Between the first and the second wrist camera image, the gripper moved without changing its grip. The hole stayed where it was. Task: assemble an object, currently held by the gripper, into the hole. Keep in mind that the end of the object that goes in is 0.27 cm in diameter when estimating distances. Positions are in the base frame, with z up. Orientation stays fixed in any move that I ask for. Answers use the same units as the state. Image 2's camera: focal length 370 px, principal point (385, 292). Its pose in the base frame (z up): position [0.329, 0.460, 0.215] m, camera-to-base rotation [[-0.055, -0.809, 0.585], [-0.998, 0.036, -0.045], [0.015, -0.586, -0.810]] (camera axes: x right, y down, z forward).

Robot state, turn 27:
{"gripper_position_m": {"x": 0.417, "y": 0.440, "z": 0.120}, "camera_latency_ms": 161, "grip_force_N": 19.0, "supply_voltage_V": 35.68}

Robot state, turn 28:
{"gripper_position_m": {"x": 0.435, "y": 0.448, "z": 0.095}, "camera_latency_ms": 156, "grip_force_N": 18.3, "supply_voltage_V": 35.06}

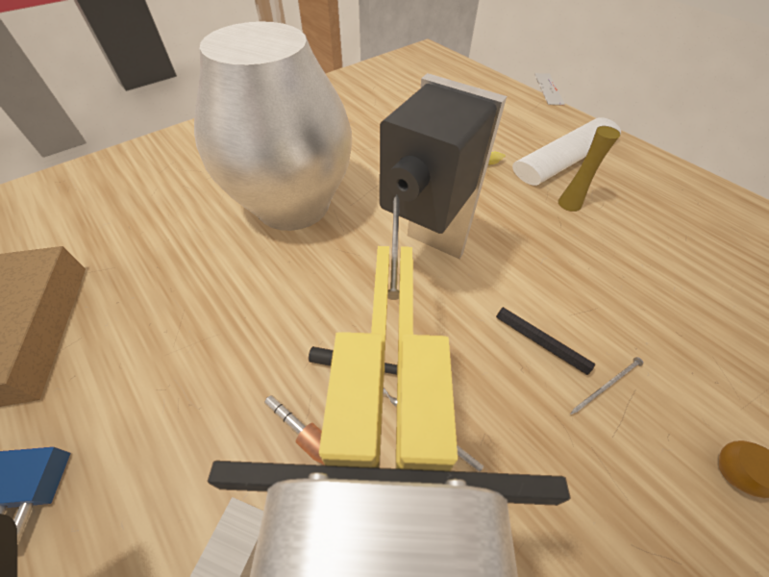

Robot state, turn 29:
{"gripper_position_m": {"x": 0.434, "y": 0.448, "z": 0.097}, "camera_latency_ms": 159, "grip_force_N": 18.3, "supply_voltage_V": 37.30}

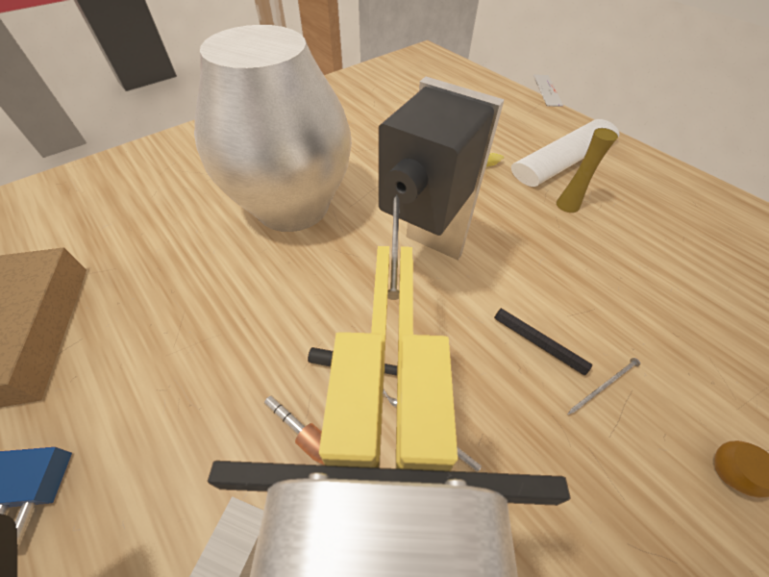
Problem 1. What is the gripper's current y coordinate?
0.448
